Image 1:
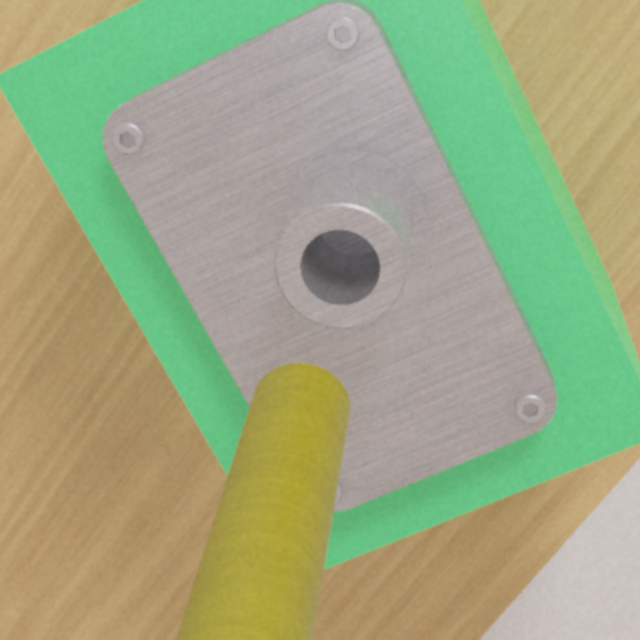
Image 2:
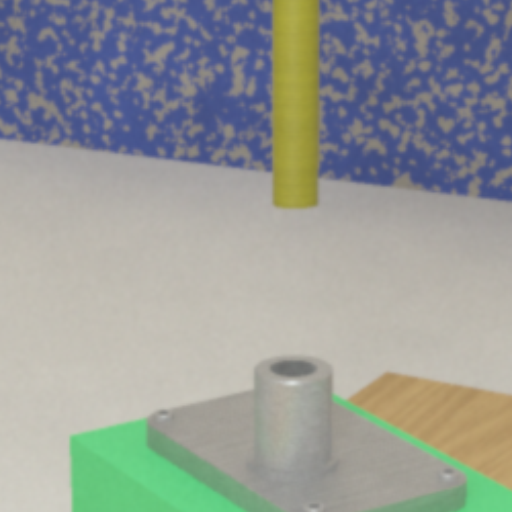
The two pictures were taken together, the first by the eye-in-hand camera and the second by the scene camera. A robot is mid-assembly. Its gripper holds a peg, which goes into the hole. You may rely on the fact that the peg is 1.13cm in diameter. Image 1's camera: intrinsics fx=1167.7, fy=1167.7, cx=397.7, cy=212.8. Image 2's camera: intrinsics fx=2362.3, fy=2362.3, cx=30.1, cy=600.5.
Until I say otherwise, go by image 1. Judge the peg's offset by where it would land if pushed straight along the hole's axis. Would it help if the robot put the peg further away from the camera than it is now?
No
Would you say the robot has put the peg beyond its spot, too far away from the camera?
Yes
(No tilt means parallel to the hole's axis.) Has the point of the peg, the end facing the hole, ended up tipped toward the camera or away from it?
Toward the camera
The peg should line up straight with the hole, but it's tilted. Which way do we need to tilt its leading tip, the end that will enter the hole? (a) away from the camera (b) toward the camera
a
